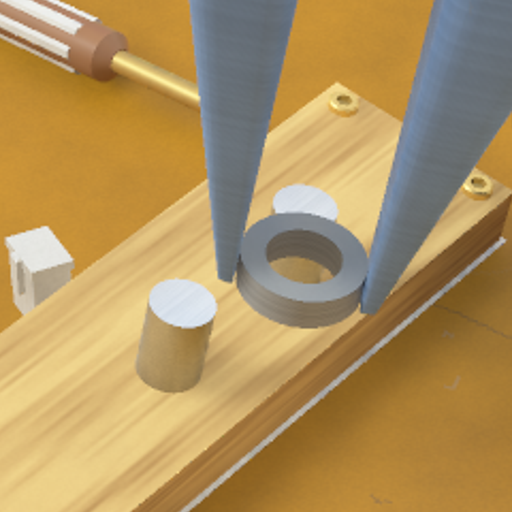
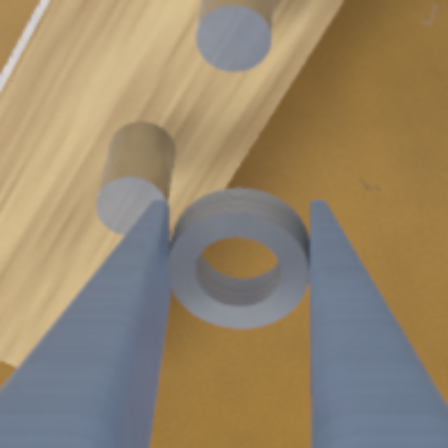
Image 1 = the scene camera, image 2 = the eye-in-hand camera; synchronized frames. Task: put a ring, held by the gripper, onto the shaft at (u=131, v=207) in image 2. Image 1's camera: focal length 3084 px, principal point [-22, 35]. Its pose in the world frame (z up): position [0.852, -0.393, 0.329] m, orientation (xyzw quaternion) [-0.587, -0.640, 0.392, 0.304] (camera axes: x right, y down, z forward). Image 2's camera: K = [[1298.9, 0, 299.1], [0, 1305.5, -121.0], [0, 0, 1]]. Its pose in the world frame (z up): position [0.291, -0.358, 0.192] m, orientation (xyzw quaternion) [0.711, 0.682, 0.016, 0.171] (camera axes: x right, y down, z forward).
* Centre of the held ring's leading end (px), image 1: [298, 284]
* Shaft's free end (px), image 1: [182, 302]
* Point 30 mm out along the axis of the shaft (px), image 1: [209, 180]
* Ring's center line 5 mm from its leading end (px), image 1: [302, 263]
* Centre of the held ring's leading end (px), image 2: [241, 244]
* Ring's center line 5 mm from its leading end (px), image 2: [238, 264]
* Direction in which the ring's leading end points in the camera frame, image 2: [0.03, -0.39, 0.92]
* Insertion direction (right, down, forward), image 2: [0.00, -0.38, 0.92]
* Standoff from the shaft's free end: 10.5 mm
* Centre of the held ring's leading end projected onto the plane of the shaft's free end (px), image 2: [243, 205]
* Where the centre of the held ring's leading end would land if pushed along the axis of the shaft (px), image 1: [288, 325]
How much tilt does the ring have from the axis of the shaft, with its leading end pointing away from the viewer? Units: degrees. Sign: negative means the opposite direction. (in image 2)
-1
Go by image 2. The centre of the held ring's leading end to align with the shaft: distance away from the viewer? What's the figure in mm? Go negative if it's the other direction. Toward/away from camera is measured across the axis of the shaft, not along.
3.2
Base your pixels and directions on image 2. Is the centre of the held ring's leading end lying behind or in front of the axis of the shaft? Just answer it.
In front
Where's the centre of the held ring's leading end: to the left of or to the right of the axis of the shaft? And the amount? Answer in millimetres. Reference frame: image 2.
Right, 19.1 mm
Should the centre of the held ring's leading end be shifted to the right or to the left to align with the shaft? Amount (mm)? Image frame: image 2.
Left, 19.1 mm
